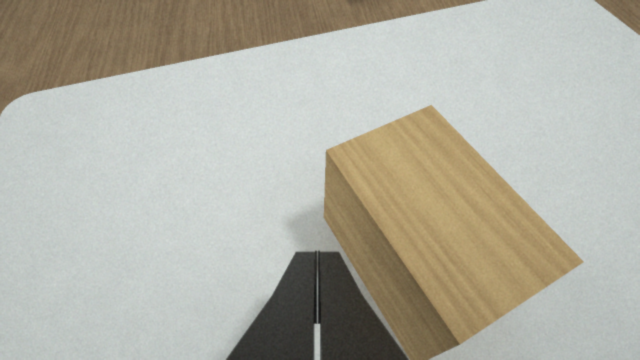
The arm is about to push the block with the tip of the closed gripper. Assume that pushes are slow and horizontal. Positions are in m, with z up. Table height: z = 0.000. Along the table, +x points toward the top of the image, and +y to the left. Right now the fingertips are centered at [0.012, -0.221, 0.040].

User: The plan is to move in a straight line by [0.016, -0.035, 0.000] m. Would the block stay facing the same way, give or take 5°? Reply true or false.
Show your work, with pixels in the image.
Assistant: The push goes from [317, 268] to [417, 224].
In the image, it goes mostly right.
The center of mass is at [422, 234]. Projected to the push's height, it's at [432, 218].
The push's line passes through the center of mass.
Pushing right, through the center of mass, slides it with almost no turn.
Answer: true

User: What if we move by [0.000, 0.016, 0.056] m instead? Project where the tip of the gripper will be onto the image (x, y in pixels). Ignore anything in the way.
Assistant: [233, 172]

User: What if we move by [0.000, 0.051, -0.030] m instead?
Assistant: [189, 293]

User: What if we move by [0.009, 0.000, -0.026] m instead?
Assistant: [317, 268]
